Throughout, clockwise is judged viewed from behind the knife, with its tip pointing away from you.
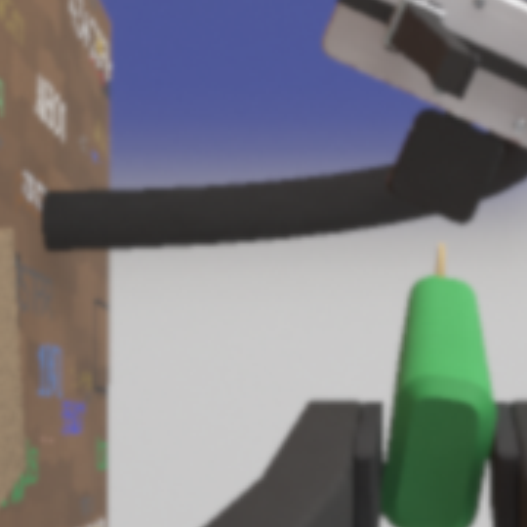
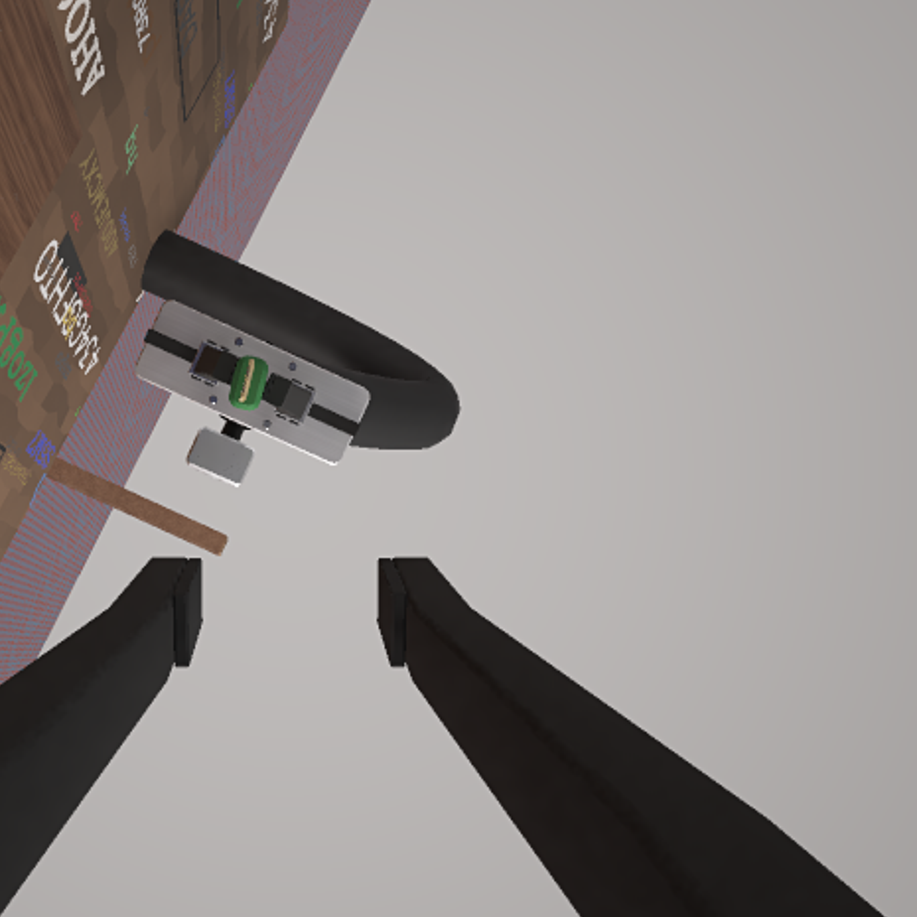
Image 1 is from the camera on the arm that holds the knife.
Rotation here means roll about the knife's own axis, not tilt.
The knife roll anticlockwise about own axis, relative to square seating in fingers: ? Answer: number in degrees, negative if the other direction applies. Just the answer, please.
-9.6
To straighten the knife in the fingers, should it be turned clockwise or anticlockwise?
Anticlockwise
